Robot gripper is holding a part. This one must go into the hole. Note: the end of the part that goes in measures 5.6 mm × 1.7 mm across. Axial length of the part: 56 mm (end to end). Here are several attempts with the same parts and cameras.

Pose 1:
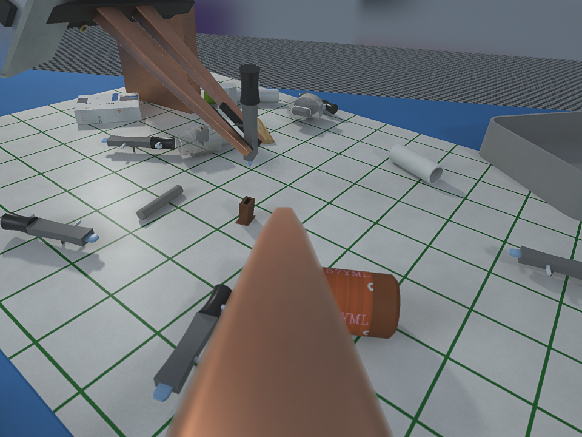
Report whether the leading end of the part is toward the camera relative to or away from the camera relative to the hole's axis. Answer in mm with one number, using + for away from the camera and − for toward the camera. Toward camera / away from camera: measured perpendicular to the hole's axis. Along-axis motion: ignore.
+1.9

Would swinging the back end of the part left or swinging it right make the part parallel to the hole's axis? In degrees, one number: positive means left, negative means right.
-4

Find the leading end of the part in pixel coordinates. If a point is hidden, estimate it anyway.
(251, 164)

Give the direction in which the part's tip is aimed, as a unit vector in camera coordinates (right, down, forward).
[-0.06, 0.73, 0.68]

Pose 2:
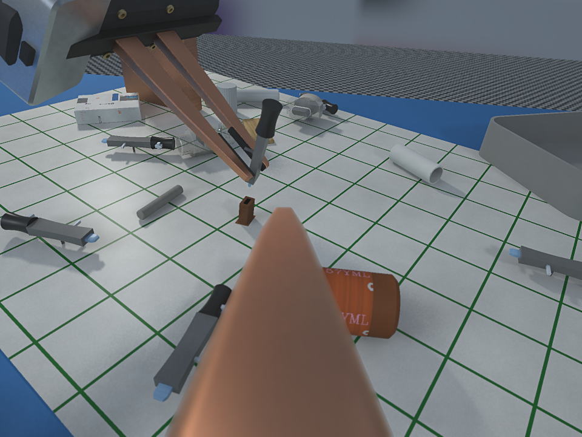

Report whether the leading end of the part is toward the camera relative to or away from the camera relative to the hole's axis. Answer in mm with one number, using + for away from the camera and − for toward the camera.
-0.1

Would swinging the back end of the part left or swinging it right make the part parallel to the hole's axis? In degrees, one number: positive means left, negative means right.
+8

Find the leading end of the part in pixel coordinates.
(250, 185)

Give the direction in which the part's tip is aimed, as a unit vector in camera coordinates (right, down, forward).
[-0.27, 0.65, 0.71]

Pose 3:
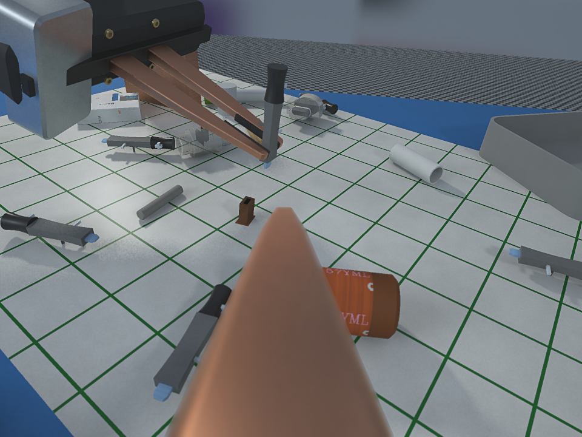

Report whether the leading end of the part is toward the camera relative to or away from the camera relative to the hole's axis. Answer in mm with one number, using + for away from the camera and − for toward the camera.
-3.7

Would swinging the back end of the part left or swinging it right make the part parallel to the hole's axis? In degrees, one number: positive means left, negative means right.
0

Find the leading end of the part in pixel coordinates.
(267, 167)

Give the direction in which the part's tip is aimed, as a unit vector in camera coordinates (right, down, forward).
[-0.13, 0.80, 0.59]

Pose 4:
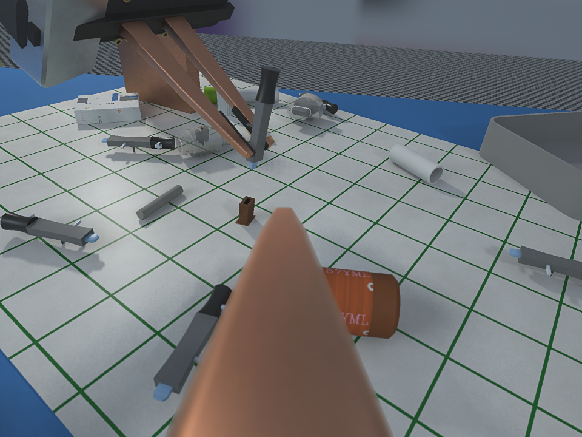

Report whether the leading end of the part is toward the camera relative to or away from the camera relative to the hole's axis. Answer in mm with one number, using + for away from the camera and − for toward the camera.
+0.5

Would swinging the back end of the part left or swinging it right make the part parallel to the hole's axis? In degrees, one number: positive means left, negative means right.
+5

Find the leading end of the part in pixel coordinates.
(252, 168)

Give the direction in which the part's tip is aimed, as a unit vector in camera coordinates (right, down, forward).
[-0.21, 0.86, 0.46]

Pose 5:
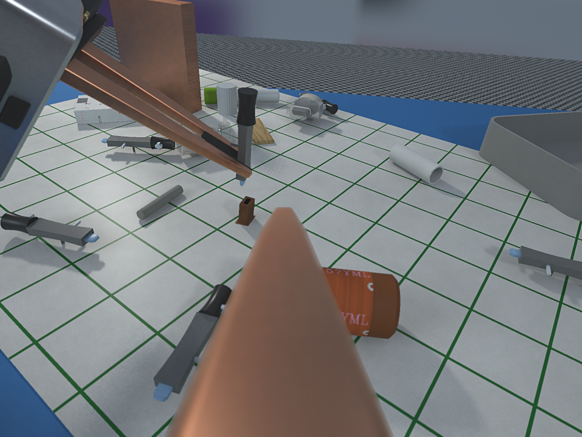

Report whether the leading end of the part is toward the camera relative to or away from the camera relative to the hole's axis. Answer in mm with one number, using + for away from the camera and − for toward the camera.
-0.6

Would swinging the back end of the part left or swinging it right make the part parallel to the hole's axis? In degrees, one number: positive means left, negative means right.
0

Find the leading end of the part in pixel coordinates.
(242, 184)

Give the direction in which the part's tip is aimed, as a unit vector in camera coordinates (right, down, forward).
[-0.12, 0.80, 0.59]

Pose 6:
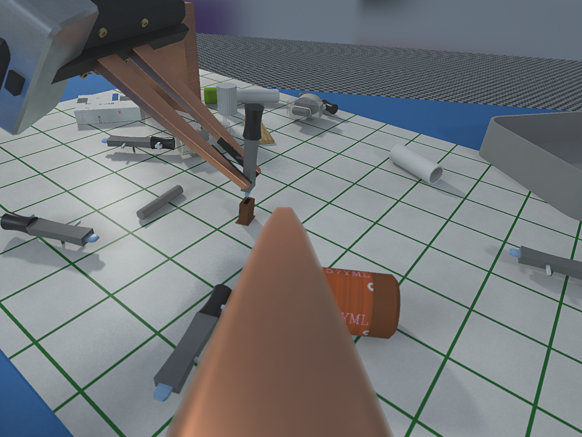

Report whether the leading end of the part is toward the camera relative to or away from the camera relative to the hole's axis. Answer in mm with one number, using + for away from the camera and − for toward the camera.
0.0

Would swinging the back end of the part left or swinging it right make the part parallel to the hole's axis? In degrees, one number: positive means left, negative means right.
0

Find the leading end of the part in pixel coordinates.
(247, 195)

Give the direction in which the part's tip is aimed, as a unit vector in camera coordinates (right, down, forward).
[-0.13, 0.80, 0.59]

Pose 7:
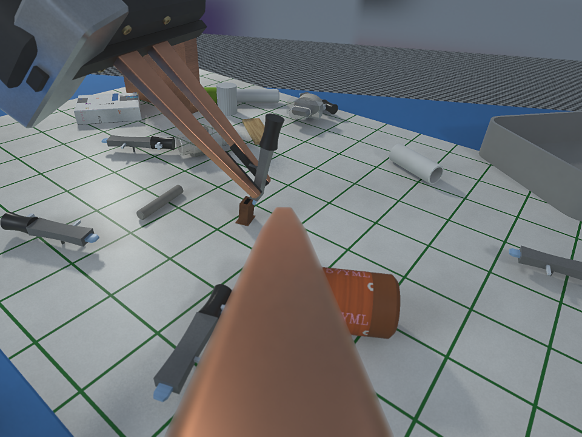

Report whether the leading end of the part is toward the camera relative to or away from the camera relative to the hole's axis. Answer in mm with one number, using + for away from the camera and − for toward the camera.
-2.2

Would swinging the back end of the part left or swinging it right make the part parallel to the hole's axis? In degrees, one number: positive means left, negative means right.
+7

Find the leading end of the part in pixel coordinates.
(254, 203)

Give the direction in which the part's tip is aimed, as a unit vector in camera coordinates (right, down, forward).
[-0.24, 0.79, 0.57]
